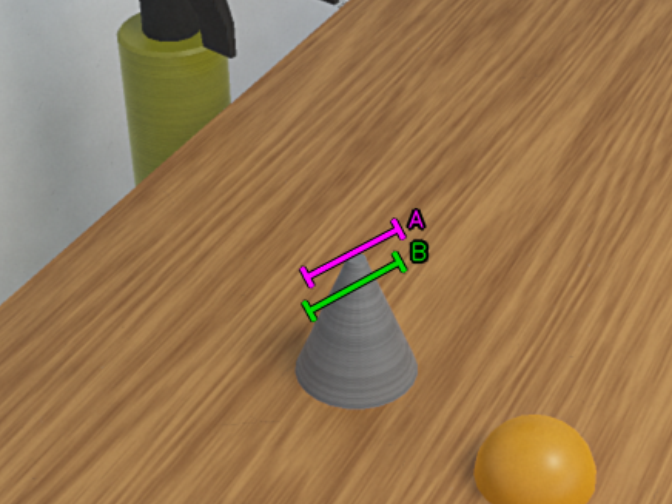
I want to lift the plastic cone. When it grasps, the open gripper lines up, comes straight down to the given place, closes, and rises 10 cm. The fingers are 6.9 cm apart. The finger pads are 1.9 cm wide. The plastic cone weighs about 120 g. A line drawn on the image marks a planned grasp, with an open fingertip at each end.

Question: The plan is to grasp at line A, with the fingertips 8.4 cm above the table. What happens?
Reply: The fingers miss it, and close on air.
